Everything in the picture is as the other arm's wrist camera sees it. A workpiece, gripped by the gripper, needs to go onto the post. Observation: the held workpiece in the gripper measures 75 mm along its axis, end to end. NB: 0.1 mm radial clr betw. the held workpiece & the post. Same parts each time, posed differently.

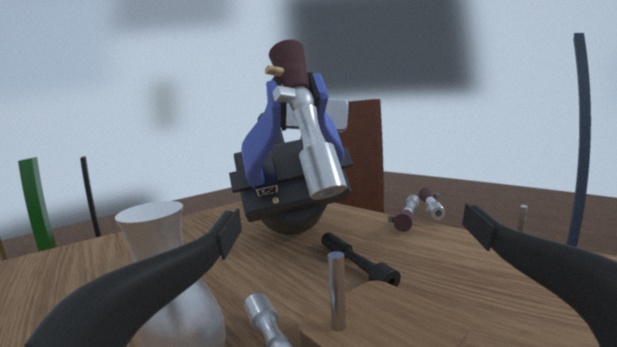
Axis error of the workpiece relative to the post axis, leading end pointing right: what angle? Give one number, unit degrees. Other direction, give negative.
13
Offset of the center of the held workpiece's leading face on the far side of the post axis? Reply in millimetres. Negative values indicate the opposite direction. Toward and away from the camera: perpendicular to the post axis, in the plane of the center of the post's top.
-3.6
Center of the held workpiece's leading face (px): [329, 192]
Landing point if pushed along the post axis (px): [332, 258]

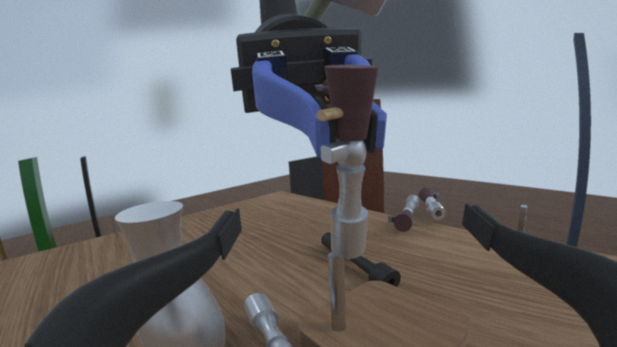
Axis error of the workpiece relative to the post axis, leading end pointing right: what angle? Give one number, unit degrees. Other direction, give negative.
-3
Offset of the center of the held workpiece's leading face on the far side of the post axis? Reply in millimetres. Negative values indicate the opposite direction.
2.3
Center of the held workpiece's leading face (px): [348, 248]
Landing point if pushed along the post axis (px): [348, 252]

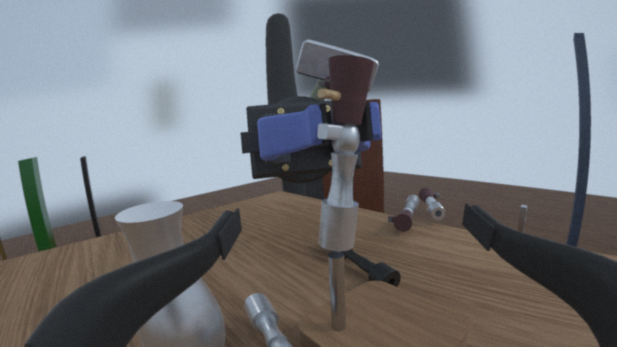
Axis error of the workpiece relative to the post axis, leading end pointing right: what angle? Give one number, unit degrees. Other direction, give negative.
-8
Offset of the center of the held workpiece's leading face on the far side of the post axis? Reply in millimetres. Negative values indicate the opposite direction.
-1.4
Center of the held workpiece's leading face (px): [336, 244]
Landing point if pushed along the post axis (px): [336, 256]

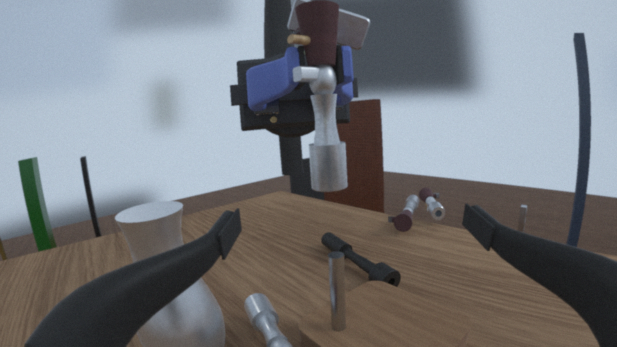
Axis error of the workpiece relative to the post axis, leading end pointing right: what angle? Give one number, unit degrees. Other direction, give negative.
0
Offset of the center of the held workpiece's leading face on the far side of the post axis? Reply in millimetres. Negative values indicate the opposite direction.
4.7
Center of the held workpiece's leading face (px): [329, 187]
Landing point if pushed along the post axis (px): [333, 250]

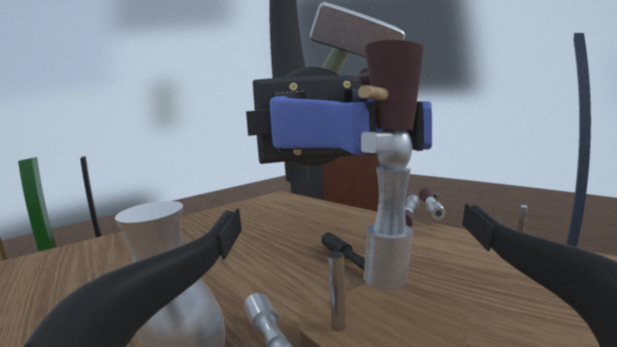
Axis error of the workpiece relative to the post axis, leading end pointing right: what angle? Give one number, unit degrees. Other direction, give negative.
-4
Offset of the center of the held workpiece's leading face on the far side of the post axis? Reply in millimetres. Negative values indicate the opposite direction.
-26.7
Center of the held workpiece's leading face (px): [385, 279]
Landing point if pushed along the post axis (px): [385, 287]

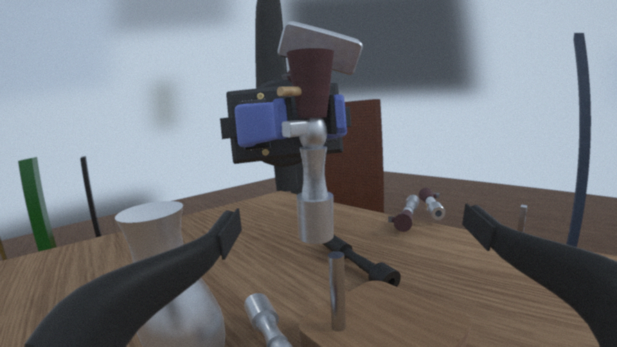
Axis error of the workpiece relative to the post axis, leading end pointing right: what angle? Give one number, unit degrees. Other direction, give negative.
-2
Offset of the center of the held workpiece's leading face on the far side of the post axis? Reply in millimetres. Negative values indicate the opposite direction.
1.8
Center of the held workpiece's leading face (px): [316, 236]
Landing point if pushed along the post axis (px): [317, 254]
